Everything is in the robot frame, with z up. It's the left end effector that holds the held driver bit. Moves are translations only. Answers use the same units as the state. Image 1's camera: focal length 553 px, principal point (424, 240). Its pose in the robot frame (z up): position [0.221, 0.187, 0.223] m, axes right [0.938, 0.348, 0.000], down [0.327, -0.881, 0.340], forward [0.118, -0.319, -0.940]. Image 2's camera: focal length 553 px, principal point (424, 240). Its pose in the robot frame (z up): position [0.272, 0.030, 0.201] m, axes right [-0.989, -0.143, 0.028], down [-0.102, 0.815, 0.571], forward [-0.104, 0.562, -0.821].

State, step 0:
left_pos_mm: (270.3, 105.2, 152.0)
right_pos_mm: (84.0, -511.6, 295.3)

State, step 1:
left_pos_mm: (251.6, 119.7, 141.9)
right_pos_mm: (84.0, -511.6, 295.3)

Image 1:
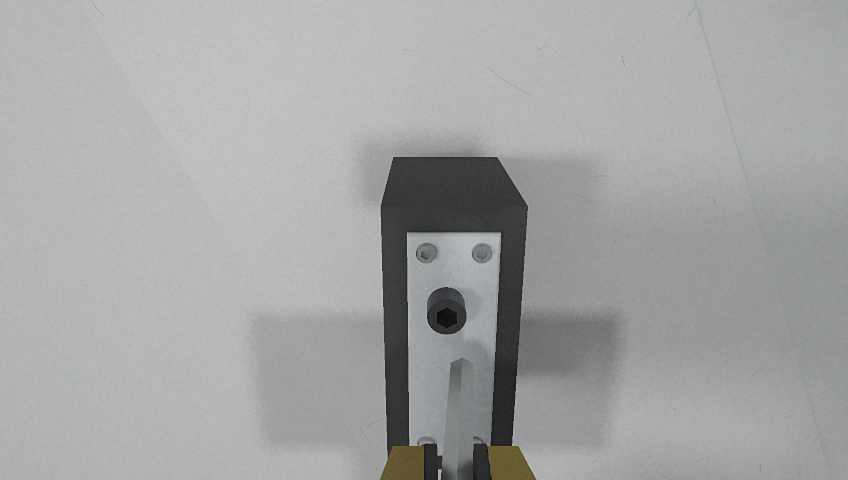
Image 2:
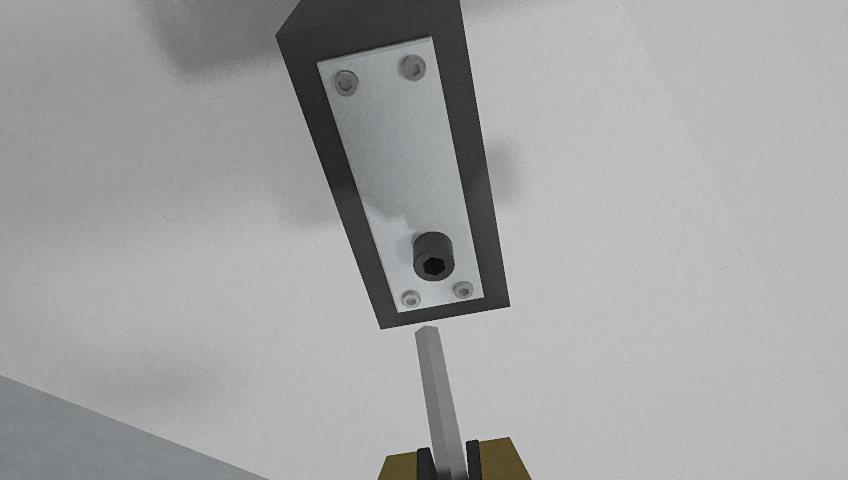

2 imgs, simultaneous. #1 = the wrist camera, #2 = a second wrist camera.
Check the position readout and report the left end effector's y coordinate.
119.7 mm
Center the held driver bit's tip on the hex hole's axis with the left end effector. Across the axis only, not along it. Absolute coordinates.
(249.0, 119.1, 141.9)
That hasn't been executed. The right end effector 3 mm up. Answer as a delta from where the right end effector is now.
(0.0, 0.0, 3.0)
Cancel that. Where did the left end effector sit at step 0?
(270.3, 105.2, 152.0)
